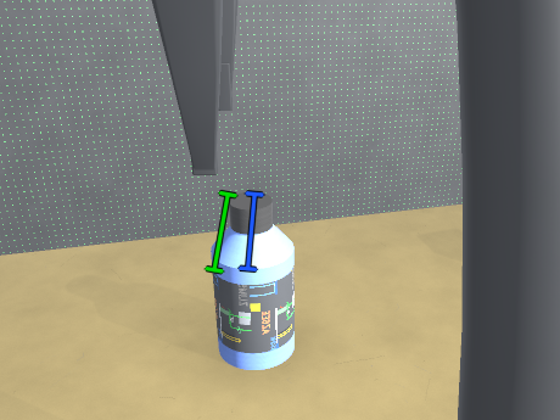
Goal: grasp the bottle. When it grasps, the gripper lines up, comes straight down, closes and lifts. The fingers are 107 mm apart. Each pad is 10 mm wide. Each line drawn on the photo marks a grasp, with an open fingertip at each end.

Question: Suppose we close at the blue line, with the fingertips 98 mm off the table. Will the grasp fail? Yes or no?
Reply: No
